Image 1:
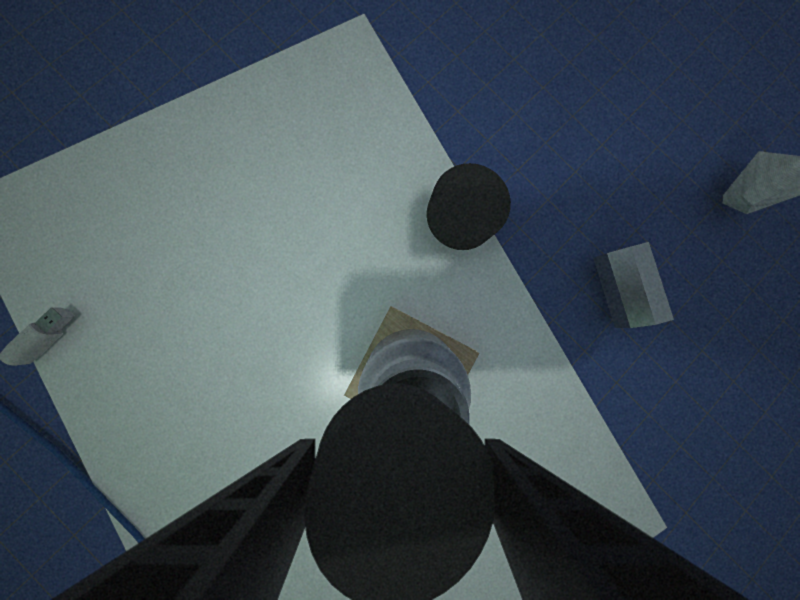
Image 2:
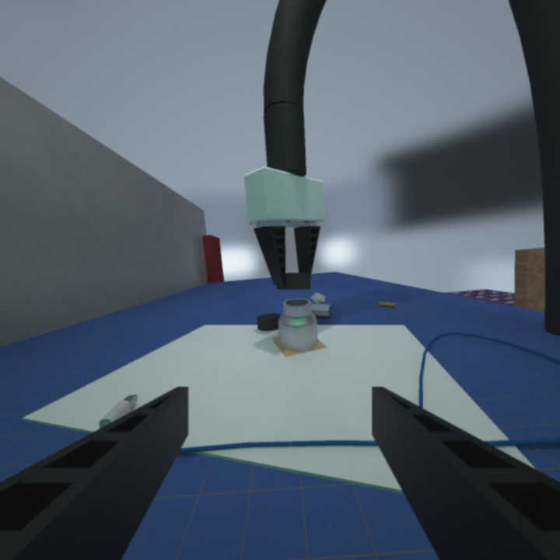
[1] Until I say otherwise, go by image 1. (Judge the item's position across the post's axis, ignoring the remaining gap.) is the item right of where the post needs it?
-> no

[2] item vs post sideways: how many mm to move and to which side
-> 9.1 mm, right

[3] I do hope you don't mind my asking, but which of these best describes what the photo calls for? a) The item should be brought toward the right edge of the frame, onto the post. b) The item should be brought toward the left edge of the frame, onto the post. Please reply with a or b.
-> a

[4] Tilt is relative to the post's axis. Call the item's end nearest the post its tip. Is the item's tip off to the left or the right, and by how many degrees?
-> The left, 10°

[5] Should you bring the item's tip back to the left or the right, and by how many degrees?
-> The right, 10°

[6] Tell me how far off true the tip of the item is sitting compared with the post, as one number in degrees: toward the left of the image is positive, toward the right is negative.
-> 10°

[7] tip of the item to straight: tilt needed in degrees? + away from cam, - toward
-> -6°

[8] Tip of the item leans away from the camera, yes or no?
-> Yes

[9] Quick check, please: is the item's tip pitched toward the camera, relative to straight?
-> No

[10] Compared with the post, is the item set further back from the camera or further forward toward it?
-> Further back

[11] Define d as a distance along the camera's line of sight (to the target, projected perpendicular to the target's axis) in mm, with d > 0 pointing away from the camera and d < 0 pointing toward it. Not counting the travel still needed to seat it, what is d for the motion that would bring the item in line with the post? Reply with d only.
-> -2.5
